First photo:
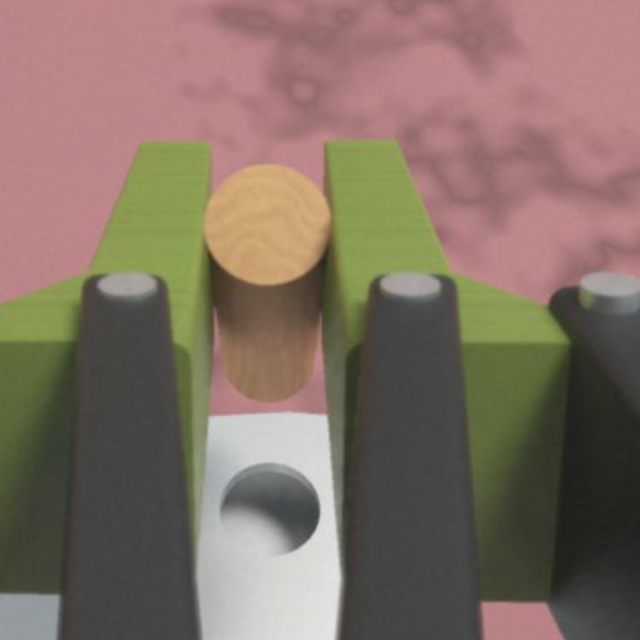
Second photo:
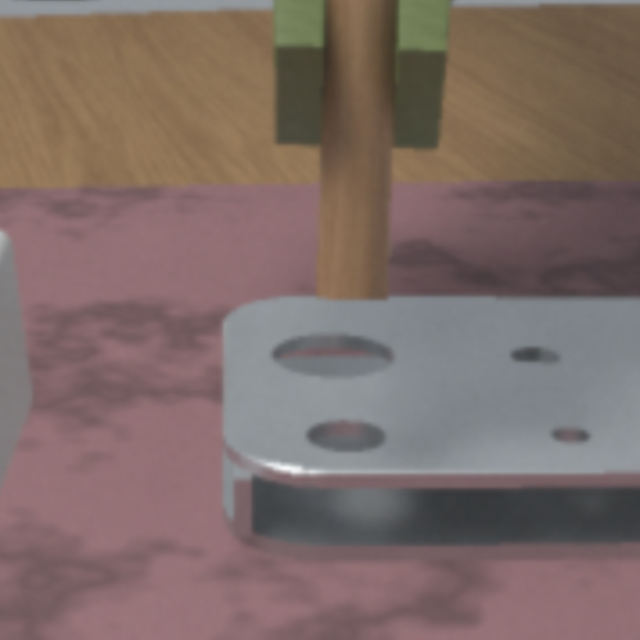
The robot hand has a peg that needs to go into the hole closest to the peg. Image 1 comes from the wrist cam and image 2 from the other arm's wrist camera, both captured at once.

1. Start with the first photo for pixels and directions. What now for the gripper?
Tilt the peg's upper end 16° further from the camera, pivoting on its tip. Move the peg 8.4 mm nearer to the camera. Then push it straight in.
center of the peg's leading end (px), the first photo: (268, 357)
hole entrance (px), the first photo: (269, 508)
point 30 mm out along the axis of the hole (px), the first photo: (270, 408)
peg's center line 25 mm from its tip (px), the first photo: (268, 305)
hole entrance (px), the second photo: (346, 435)
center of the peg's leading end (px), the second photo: (351, 298)
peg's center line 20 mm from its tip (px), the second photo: (355, 175)
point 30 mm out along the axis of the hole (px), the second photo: (351, 269)
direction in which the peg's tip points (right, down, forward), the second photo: [-0.03, 1.00, 0.03]
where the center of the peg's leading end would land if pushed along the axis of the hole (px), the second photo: (347, 455)
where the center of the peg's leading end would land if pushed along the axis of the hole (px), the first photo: (268, 453)

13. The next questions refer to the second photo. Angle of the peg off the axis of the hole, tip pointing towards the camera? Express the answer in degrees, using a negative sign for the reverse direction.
16

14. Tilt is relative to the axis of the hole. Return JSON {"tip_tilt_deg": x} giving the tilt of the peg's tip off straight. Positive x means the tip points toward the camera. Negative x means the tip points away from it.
{"tip_tilt_deg": 16}
